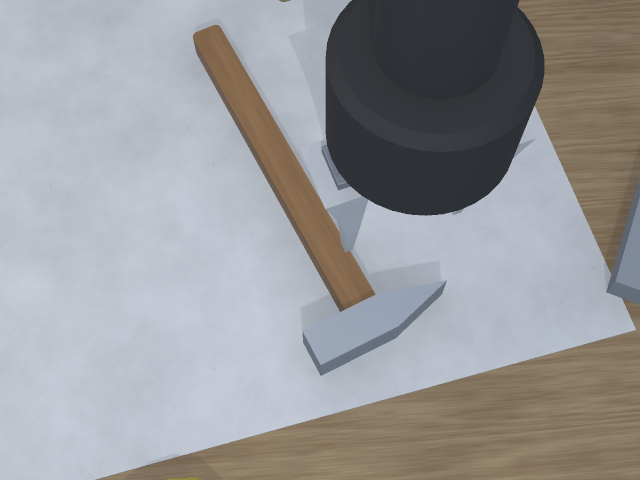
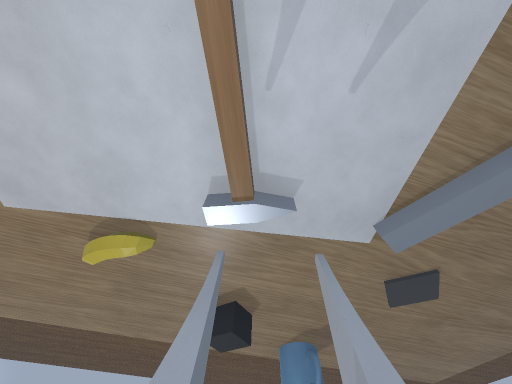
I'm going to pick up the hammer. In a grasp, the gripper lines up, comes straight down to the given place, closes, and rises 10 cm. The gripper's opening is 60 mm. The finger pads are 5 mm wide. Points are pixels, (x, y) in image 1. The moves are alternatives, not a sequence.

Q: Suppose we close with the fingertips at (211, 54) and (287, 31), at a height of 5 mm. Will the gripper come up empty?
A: Yes.

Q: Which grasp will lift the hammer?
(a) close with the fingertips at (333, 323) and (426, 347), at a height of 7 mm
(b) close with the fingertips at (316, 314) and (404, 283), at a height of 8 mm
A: (b)

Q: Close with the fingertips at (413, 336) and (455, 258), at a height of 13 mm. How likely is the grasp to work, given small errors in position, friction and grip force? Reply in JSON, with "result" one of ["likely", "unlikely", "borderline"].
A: {"result": "borderline"}

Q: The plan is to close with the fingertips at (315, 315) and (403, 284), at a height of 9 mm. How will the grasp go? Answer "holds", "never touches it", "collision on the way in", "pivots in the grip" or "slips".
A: holds

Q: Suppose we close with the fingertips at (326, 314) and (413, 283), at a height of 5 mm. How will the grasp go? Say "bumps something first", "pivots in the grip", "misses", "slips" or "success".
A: success

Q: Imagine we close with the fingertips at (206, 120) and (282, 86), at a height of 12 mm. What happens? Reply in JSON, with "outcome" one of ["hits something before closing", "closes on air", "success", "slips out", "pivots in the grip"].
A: {"outcome": "pivots in the grip"}

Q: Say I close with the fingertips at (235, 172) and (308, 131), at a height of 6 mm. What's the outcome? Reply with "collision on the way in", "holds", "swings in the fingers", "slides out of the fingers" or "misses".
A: swings in the fingers
